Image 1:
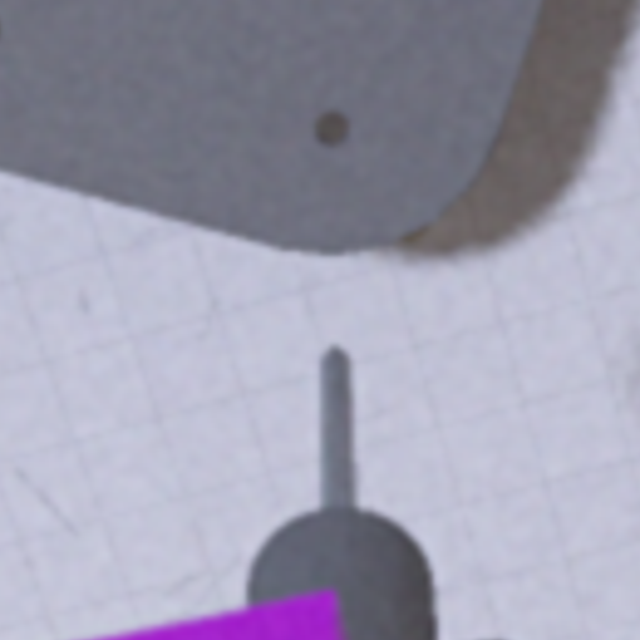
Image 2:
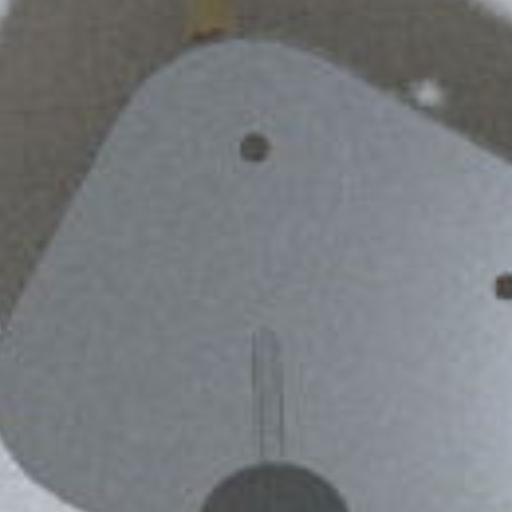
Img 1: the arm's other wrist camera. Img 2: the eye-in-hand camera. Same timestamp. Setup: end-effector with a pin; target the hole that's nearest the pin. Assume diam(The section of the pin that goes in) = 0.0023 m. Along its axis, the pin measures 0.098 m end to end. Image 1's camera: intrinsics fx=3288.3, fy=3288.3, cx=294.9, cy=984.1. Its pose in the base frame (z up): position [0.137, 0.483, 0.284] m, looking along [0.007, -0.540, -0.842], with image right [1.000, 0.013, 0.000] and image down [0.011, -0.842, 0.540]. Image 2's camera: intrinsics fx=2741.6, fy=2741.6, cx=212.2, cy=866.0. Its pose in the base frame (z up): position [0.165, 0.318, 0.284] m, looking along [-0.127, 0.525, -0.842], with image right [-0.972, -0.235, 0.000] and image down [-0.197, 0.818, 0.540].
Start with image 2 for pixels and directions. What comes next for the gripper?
It's lined up and straight, so slide it straight in.
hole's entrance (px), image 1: (332, 129)
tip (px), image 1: (335, 346)
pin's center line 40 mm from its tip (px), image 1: (340, 605)
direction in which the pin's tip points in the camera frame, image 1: [0.00, -0.54, 0.84]
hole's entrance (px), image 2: (254, 147)
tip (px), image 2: (264, 327)
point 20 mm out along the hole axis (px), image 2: (257, 219)
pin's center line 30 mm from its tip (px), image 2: (271, 483)
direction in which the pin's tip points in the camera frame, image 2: [0.00, -0.54, 0.84]
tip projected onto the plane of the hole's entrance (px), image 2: (257, 147)
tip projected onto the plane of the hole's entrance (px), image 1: (329, 129)
